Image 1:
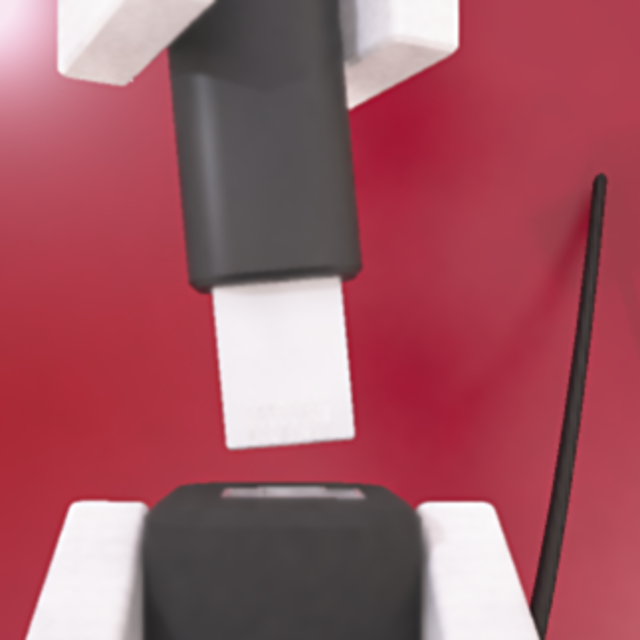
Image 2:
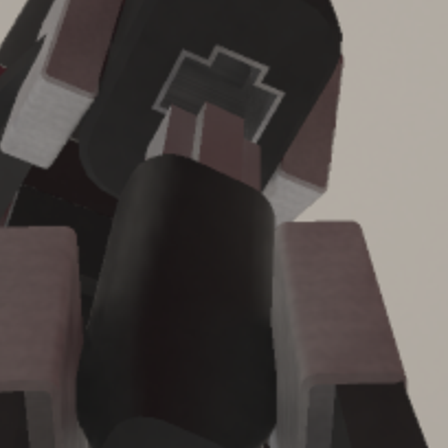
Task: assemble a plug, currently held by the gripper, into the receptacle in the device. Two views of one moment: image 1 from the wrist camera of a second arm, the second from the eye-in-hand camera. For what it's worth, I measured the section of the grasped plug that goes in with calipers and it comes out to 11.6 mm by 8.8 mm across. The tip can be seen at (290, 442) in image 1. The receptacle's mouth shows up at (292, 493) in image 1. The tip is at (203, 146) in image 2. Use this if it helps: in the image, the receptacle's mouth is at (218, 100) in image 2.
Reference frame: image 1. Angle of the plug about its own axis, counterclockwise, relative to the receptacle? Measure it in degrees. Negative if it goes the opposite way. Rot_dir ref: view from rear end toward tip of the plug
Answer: 0
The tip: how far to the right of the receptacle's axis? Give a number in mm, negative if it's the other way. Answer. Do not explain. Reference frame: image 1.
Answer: -0.2
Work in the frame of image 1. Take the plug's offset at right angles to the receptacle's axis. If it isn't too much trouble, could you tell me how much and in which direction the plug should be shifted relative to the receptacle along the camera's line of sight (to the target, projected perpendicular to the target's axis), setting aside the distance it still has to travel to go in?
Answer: 3.9 mm away from the camera
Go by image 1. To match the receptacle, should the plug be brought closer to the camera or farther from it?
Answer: Farther
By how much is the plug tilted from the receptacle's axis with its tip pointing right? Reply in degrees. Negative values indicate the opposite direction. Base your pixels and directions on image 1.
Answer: 5
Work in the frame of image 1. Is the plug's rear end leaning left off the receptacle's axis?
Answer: Yes
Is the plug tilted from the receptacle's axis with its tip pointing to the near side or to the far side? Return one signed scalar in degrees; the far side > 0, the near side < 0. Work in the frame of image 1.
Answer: 1
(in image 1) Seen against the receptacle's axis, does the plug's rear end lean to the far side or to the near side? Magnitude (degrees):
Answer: Near side, 1°
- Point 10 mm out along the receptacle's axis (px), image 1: (292, 391)
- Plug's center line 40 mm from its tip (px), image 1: (252, 18)
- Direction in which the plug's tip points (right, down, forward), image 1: [0.09, 1.00, 0.02]
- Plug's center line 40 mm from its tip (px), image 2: (178, 368)
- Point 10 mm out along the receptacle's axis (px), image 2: (222, 141)
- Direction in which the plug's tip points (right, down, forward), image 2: [0.07, -0.43, 0.90]
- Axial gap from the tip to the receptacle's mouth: 5.1 mm
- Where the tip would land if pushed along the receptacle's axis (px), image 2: (202, 125)
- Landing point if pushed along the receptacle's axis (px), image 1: (290, 496)
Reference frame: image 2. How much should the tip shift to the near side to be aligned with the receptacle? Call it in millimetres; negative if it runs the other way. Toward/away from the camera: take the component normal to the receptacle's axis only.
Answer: 3.2
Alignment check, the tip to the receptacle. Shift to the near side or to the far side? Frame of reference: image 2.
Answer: Near side
